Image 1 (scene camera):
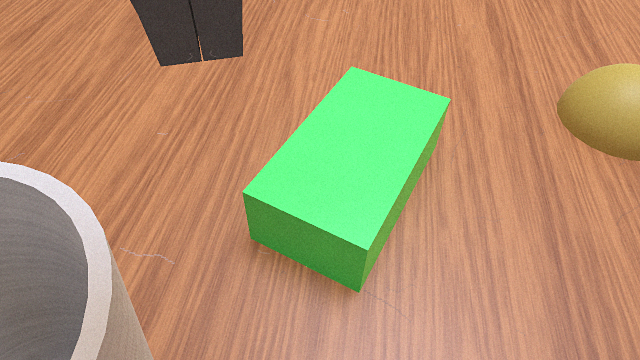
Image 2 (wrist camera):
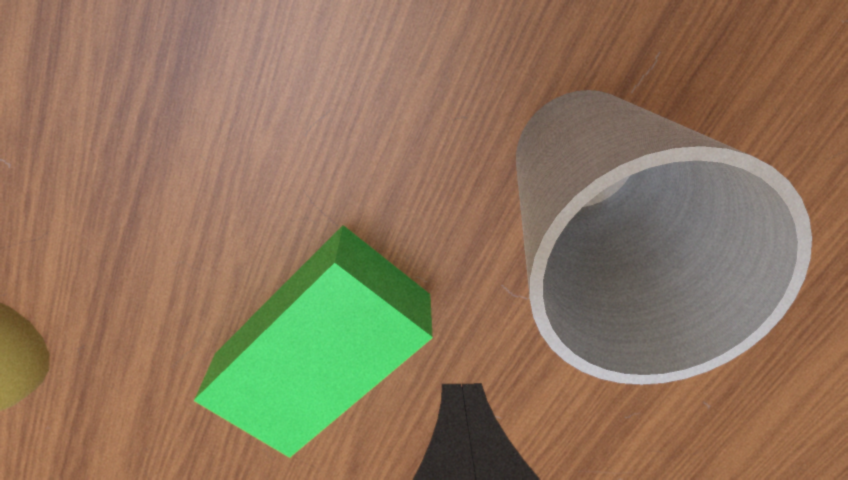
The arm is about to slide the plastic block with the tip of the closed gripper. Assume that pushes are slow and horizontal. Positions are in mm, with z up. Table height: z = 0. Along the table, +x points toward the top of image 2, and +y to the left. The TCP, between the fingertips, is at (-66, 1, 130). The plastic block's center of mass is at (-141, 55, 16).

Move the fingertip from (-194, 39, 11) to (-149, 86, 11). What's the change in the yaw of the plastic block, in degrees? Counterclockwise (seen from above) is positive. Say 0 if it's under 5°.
-47
